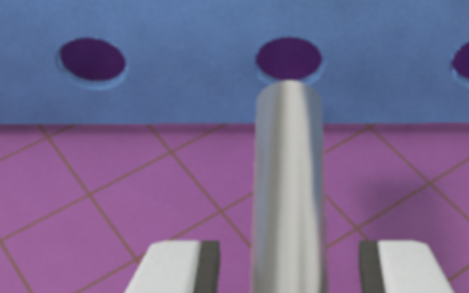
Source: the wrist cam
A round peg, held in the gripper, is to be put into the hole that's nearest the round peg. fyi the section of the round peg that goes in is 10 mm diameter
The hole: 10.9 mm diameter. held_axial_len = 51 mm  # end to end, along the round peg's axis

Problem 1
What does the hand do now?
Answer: Shift the round peg 1.5 mm farther from the camera. Then push it straight in.

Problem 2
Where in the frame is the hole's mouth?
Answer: [289, 63]

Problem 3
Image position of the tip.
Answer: [289, 104]

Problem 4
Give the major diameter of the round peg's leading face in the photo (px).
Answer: 65 px

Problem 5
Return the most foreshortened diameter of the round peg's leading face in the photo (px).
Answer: 46 px

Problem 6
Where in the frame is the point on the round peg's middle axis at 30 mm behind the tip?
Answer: [289, 271]

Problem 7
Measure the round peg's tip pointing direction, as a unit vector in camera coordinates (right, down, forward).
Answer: [0.00, -0.68, 0.73]

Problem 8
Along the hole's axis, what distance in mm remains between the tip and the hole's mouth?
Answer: 10.5 mm

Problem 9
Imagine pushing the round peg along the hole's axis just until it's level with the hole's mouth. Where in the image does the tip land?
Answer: [288, 57]

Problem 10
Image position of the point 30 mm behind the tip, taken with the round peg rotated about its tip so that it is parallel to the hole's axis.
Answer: [290, 273]
